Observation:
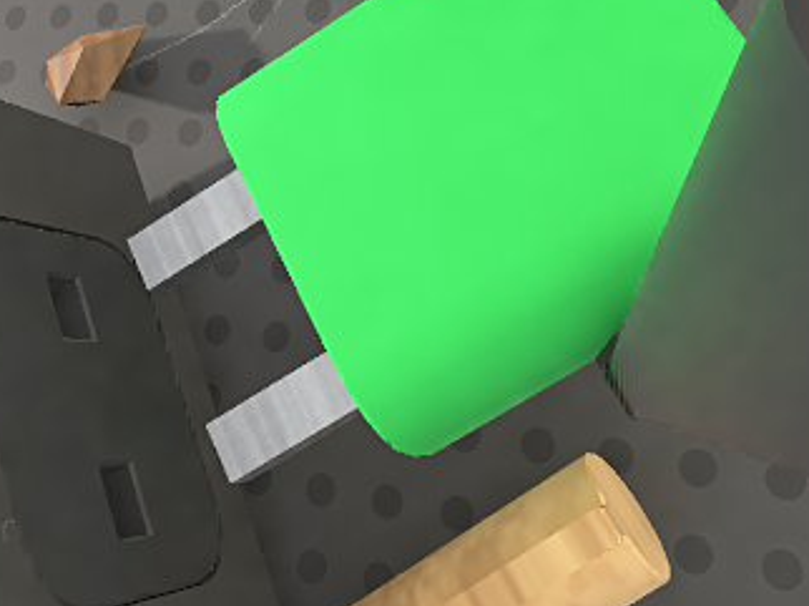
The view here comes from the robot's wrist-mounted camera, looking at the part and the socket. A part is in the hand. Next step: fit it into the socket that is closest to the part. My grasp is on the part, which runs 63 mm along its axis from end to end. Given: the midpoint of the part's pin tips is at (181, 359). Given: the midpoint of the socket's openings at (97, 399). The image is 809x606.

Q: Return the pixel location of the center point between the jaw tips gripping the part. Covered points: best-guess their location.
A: (517, 164)

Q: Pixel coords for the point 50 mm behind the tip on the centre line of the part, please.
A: (591, 105)

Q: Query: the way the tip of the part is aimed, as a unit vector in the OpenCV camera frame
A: [-0.84, 0.53, 0.14]

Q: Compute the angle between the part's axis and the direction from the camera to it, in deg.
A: 67 degrees

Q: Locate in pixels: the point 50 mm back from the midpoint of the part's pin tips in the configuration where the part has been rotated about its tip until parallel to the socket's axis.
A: (608, 136)

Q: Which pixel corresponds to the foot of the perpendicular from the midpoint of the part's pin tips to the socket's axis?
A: (180, 356)

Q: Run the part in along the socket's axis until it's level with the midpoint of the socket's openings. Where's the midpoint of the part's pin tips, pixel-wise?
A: (98, 402)

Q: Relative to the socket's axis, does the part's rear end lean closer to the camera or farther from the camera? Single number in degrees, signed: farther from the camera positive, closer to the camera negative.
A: 6

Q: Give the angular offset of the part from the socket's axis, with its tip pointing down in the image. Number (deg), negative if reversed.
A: 4

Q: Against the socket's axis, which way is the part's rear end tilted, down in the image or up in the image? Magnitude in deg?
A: up, 4 degrees

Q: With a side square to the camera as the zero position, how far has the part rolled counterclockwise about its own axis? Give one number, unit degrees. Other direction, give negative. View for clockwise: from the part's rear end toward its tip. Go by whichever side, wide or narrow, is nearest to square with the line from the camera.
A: -18

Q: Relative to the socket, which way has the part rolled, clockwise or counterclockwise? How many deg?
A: counterclockwise, 1 degree

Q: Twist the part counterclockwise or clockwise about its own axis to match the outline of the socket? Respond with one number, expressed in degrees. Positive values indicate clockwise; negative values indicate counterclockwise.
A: 1
